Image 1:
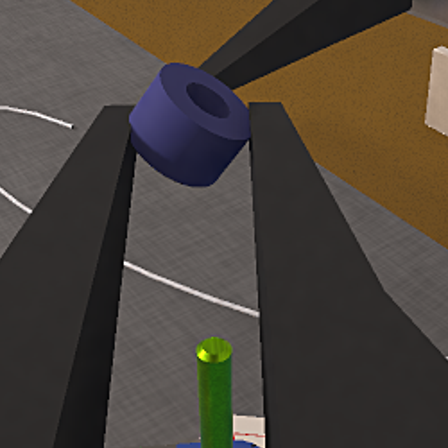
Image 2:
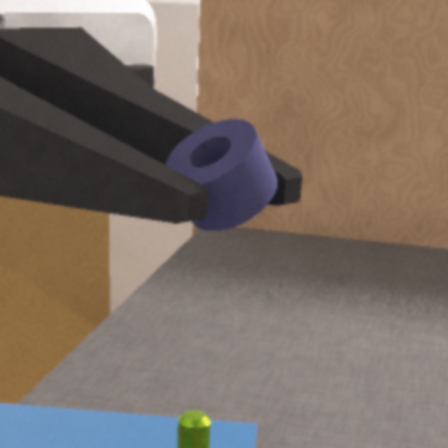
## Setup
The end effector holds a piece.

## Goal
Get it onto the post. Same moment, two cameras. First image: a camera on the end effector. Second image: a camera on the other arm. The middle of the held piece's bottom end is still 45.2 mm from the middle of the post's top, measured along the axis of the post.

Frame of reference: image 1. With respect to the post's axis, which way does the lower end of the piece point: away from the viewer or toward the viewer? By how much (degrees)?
away, 3°
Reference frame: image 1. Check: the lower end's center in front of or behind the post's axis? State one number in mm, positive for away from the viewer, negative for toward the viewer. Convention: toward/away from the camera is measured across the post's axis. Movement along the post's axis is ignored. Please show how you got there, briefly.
Image 1: lower end at x=172, y=148, post at x=214, y=345
Image 2: lower end at x=233, y=198, post at x=194, y=415
Let g be the gap along the axis, d the offset away from image 1's camera, and s the offset to the right in image 1
s ≈ -5.9 mm
In image 1 it looks 32.8 mm out along the axis: 0.69 g + 0.72 d + 0.02 s = 32.8
In image 2 it looks 41.6 mm out along the axis: 0.9 g - 0.32 d - 0.3 s = 41.6
Solving: g = 45.1 mm, d = 2.5 mm
Final answer: 2.5
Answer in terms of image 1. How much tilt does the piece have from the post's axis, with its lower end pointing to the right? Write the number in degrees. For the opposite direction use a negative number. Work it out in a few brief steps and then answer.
Lower end at x=172, y=148
10 mm back along its center line: x=204, y=105
If it were straight, that would be at x=169, y=96
The difference has a component of 34.6 px to the right
At about 6.2 px/mm, that's 34.6 / 6.2 = 5.6 mm
Its top leans asin(5.6 / 10) = 34° that way, so its lower end points to the left
Final answer: -34
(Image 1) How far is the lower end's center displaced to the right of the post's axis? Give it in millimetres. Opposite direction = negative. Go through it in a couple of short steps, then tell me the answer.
Lower end at x=172, y=148, post at x=214, y=345
Gap along the axis ≈ 45.2 mm
Pushed straight on, it lands at x=183, y=339
Its miss has a component of 29.9 px to the left
Scale that way ≈ 5.04 px/mm
Offset = 29.9 / 5.04 = 5.9 mm
Final answer: -5.9
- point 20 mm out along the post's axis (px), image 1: x=211, y=270
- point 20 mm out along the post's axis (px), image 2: x=197, y=326
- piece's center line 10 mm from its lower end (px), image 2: x=212, y=156
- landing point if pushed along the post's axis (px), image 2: x=221, y=411
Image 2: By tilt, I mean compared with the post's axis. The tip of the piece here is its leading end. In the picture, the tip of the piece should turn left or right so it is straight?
left
